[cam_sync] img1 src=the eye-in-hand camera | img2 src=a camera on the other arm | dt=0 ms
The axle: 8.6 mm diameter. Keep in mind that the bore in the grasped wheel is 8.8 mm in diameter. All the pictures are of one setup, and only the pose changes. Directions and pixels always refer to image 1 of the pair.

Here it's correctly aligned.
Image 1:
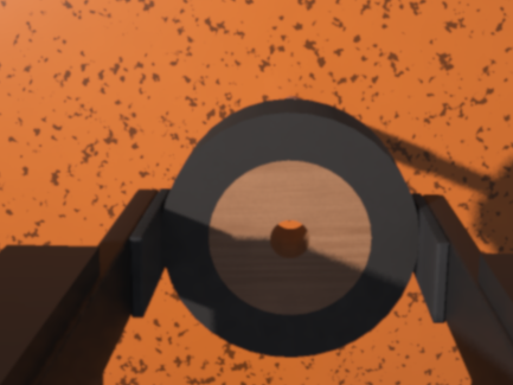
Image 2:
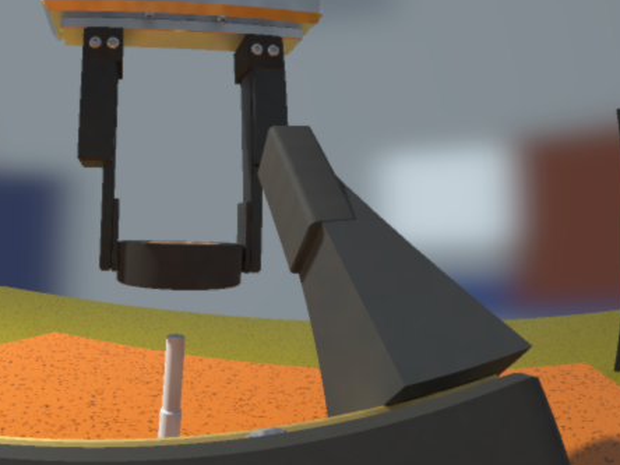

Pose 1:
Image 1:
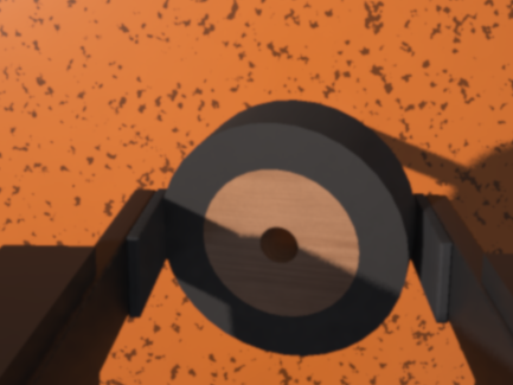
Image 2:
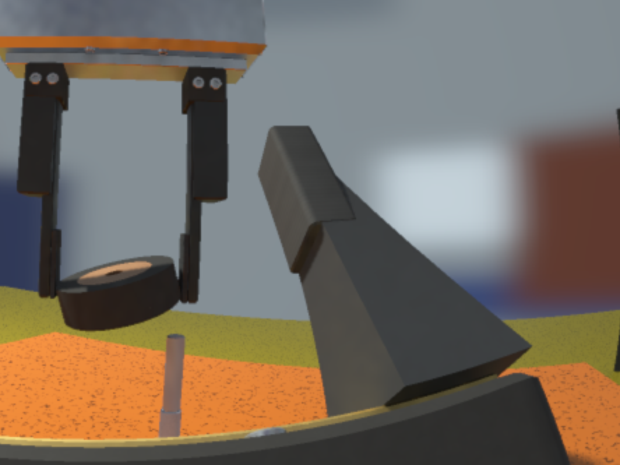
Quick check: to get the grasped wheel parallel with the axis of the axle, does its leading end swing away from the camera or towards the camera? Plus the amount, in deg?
3 degrees away
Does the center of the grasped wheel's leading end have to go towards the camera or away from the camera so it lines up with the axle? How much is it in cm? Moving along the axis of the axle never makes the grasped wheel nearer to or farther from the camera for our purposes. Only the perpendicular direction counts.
1.5 cm away
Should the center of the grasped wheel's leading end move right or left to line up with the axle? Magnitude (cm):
2.2 cm right
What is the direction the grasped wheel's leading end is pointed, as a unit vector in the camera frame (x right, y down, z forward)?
[0.26, -0.28, 0.92]
